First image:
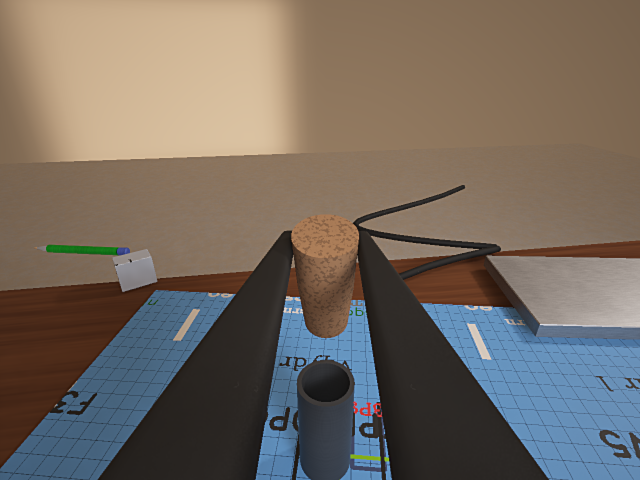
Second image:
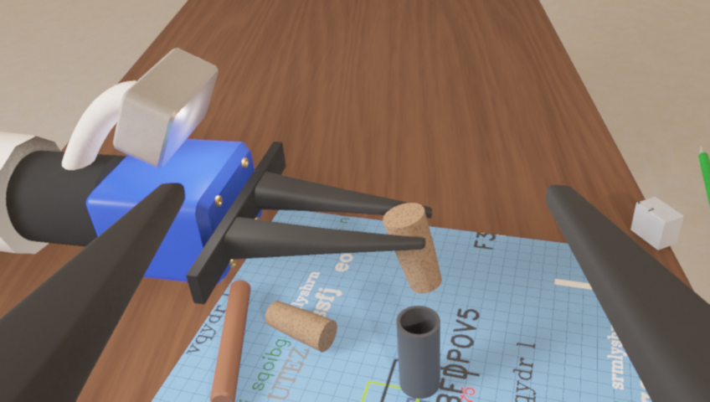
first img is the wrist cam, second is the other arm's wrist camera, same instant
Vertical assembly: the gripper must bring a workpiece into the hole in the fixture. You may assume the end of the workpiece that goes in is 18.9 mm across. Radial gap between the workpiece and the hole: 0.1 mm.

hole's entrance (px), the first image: (325, 381)
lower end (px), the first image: (326, 319)
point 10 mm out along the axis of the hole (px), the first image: (325, 362)
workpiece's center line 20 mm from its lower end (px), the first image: (325, 283)
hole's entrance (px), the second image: (418, 320)
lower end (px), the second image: (426, 282)
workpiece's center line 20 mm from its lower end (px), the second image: (415, 251)
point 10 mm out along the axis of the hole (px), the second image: (417, 306)
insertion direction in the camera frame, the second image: [0.07, 0.82, 0.57]
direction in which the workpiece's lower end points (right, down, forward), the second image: [0.31, 0.82, 0.48]
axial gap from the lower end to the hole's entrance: 27.3 mm
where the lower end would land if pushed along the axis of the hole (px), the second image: (426, 321)
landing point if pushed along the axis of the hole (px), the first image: (325, 372)

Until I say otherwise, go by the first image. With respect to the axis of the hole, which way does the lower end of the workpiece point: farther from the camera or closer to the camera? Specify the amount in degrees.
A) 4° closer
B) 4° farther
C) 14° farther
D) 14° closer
C

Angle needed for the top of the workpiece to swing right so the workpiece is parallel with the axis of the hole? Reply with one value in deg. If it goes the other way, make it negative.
1

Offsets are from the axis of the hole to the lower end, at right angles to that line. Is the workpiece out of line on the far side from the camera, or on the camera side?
On the far side from the camera, 4.4 mm.

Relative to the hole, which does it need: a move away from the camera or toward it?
toward

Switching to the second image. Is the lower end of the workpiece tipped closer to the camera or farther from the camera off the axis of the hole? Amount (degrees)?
3° closer

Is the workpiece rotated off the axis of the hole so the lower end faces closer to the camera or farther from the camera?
closer
